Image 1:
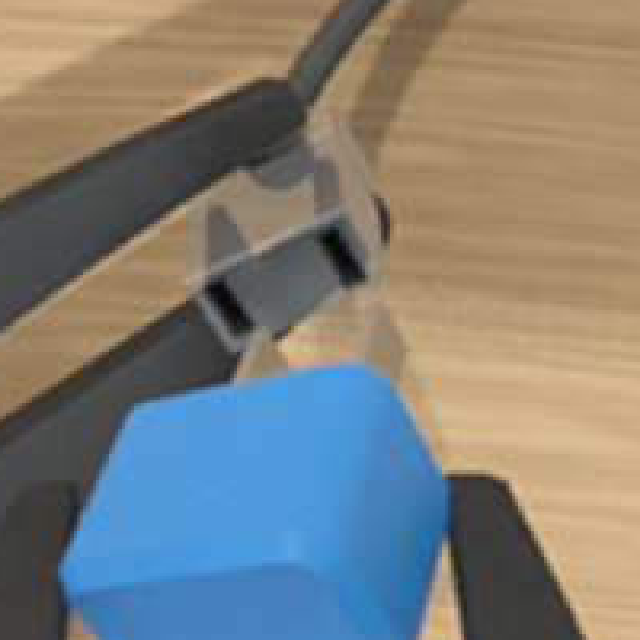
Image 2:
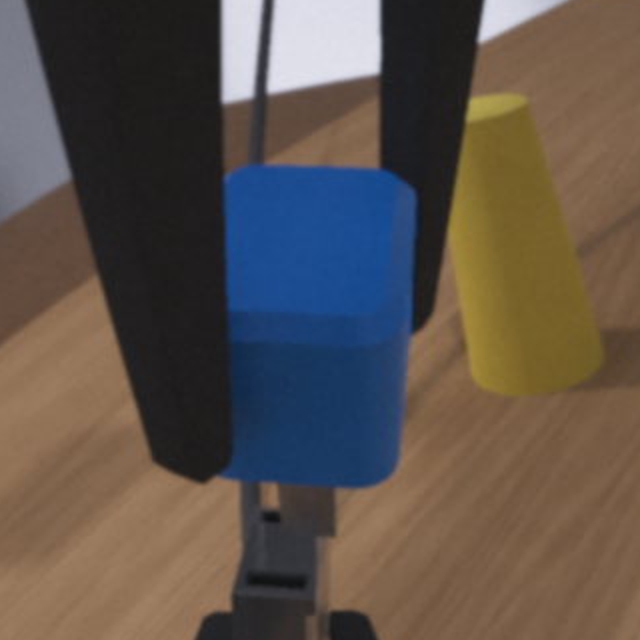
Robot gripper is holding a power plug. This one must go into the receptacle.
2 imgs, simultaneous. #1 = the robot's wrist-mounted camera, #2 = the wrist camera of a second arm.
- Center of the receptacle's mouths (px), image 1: (285, 284)
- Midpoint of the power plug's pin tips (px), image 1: (331, 337)
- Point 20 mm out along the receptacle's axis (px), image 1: (291, 404)
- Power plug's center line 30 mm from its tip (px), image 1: (252, 566)
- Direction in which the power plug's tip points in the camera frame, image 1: [0.24, -0.77, 0.60]
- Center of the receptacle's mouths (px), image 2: (284, 547)
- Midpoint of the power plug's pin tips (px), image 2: (316, 490)
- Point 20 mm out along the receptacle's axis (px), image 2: (282, 405)
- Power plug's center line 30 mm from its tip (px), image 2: (304, 299)
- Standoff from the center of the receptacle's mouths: 6.8 mm
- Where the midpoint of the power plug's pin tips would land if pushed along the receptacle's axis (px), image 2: (316, 535)
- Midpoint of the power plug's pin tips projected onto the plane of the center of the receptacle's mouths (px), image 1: (328, 299)
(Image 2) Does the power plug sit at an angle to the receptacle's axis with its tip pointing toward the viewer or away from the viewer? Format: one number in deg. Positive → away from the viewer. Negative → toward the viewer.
17
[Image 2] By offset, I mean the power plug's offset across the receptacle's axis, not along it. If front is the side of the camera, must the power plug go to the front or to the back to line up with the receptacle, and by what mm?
To the front, 2.5 mm.
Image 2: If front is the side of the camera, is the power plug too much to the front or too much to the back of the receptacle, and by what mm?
Too much to the back, 2.5 mm.
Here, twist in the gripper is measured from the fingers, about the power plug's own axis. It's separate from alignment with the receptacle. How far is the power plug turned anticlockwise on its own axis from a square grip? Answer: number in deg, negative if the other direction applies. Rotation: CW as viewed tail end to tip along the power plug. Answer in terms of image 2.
27
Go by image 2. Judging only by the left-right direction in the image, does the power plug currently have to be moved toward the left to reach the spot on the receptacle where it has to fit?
Yes
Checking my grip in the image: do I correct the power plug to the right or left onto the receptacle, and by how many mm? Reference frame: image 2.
Left, 4.0 mm
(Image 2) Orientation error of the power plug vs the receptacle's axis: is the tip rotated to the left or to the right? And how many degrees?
Right, 3°
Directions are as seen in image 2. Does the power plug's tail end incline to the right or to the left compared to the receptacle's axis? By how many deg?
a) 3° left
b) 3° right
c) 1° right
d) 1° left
a
